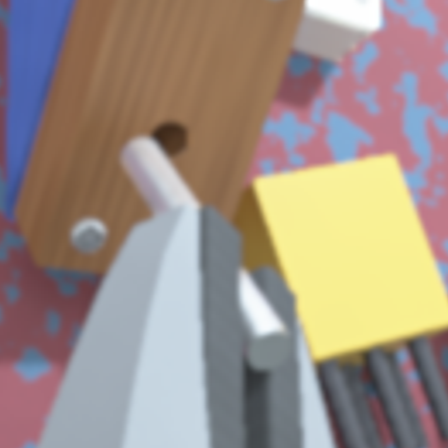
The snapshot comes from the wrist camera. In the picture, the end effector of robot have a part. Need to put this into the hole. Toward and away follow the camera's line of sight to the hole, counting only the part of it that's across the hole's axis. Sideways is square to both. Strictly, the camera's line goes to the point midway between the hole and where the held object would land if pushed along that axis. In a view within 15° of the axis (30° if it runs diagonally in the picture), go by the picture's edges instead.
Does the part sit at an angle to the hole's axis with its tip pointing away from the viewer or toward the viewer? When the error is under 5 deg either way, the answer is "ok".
ok
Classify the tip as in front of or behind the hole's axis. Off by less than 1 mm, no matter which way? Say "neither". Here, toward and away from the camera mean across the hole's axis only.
in front
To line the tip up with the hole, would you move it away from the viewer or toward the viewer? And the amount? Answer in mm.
4.3 mm away
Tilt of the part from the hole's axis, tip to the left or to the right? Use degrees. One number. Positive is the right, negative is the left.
-1
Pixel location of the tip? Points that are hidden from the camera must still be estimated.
(139, 155)
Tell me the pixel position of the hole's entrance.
(168, 141)
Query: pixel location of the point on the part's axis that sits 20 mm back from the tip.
(194, 236)
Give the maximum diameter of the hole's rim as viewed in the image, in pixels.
41
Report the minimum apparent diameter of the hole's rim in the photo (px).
35
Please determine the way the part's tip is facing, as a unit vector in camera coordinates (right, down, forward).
[-0.35, -0.46, 0.82]
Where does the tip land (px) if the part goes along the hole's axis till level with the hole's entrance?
(126, 134)
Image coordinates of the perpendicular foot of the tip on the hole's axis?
(183, 162)
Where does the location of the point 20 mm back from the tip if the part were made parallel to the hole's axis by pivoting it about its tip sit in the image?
(188, 232)
